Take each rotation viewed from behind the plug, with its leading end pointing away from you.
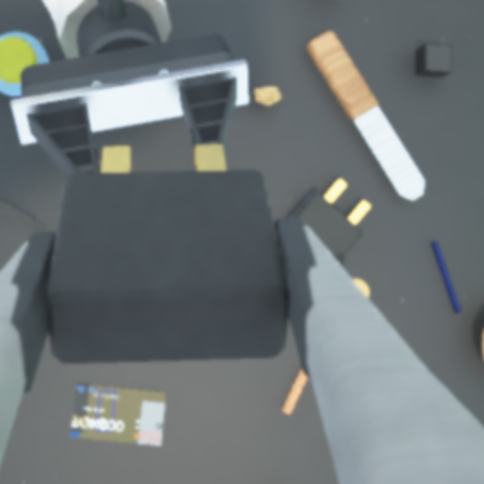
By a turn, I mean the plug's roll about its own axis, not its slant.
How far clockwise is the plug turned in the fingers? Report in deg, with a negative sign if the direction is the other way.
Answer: +4
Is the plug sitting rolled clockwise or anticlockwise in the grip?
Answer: clockwise
